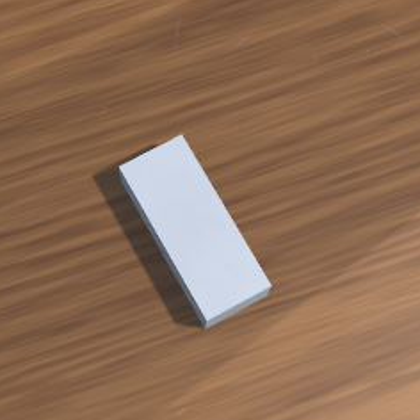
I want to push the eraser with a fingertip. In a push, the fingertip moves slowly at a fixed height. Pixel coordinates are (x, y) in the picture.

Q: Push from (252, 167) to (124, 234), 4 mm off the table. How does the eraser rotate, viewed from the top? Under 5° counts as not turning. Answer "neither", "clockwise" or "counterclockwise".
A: counterclockwise
